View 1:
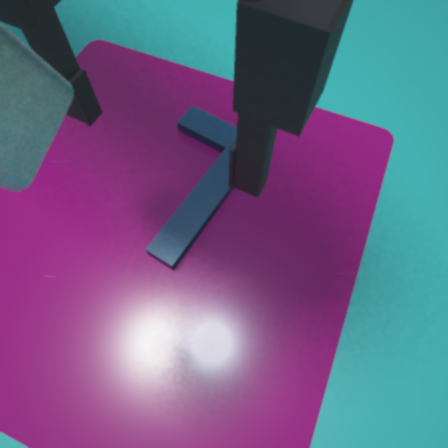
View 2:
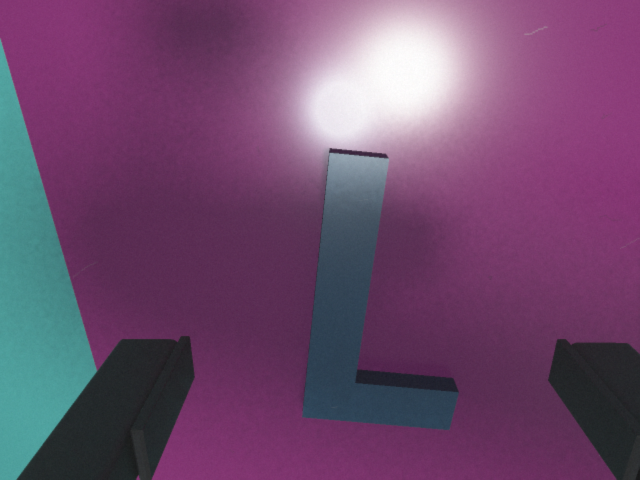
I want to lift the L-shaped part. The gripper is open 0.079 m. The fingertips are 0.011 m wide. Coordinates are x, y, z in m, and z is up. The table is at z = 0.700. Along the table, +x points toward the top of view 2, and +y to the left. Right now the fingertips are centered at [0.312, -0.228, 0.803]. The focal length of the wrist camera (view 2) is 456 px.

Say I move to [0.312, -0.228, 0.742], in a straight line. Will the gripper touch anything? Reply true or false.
false

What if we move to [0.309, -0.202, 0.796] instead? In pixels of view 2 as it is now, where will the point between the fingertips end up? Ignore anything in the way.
[262, 350]

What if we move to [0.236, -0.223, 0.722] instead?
[336, 390]
